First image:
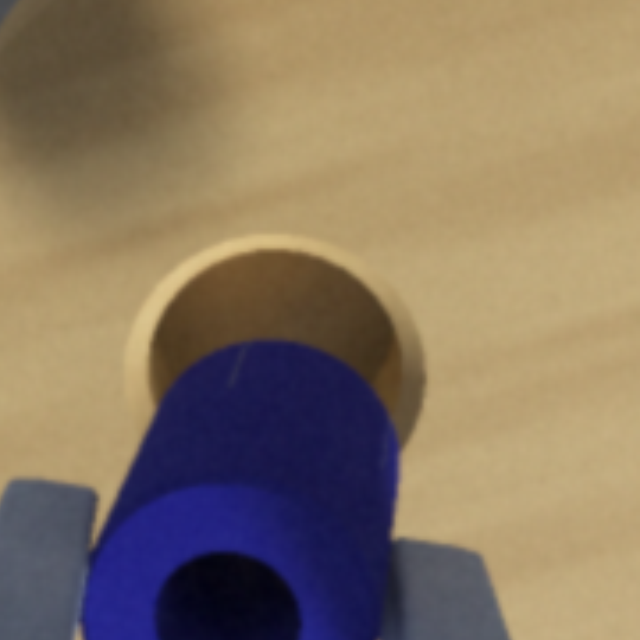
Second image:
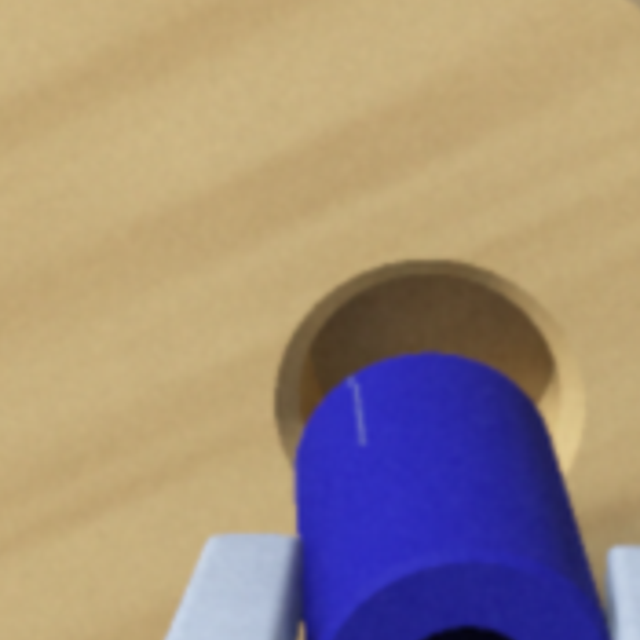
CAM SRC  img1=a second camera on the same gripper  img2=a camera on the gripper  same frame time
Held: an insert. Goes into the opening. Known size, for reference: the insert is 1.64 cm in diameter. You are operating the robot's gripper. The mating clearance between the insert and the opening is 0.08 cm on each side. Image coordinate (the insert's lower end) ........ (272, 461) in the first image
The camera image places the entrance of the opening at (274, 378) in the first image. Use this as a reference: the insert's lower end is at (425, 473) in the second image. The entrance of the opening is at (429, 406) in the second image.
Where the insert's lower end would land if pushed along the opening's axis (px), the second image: (430, 397)
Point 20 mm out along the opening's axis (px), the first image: (275, 499)
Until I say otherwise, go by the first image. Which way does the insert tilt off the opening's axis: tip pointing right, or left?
Right
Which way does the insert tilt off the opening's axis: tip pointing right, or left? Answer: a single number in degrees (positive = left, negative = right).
-6
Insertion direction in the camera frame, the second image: [0.02, -0.29, 0.96]
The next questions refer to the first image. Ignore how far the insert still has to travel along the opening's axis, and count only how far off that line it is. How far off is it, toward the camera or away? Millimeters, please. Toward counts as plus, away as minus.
-1 mm
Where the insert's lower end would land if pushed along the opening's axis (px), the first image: (272, 386)
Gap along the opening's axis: 13 mm
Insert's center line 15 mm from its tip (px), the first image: (247, 549)
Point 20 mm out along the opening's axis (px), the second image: (421, 531)
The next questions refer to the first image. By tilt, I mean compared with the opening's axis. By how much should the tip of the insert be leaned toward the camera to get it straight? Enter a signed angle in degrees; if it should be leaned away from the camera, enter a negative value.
4°
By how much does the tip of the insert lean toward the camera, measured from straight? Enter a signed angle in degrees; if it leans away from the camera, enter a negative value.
-4°
